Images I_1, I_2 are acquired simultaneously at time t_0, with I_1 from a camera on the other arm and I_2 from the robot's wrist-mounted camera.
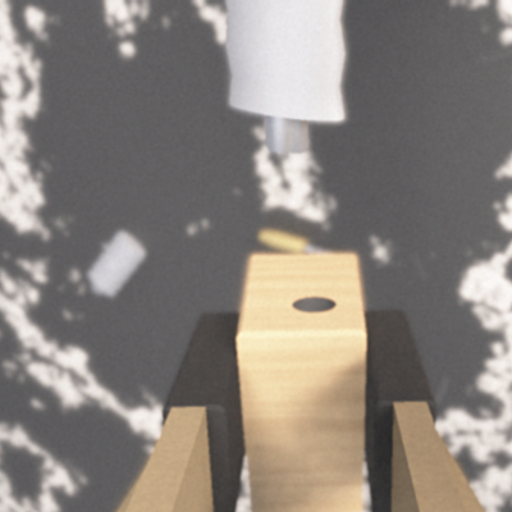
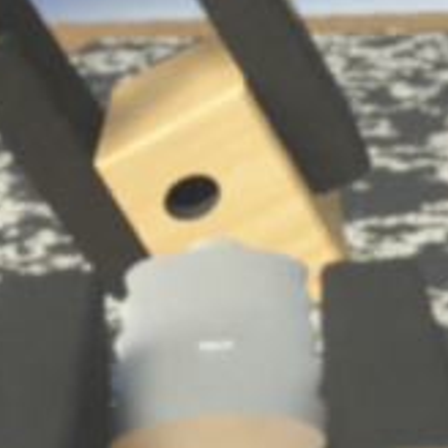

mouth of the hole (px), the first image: x=314, y=304
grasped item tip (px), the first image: x=286, y=148
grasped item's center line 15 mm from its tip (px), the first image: x=283, y=33
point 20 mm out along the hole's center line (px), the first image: x=311, y=179
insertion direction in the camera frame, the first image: [-0.02, 0.86, 0.51]
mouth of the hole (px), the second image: x=192, y=197
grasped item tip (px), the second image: x=218, y=257
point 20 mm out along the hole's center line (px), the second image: x=189, y=257
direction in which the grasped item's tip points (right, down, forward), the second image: [-0.11, -0.36, 0.93]
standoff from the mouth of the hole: 24.5 mm
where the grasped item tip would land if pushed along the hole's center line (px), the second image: x=218, y=183
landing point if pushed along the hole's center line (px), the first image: x=292, y=305
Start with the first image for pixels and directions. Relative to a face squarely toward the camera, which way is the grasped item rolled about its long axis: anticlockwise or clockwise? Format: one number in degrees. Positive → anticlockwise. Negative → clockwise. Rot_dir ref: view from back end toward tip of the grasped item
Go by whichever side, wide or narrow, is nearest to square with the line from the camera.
-29
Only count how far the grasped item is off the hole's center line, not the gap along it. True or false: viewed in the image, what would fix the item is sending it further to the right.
True
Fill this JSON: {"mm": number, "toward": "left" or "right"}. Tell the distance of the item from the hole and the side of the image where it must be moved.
{"mm": 3.3, "toward": "right"}
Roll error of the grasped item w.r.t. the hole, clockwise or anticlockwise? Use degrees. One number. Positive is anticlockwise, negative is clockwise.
-27
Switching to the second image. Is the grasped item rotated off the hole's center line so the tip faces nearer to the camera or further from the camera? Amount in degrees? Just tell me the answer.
0 degrees
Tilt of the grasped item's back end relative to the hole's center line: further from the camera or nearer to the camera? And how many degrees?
0 degrees
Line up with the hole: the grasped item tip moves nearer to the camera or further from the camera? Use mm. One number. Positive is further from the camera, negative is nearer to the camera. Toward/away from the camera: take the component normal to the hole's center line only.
1.7
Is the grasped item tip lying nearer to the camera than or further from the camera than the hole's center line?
nearer
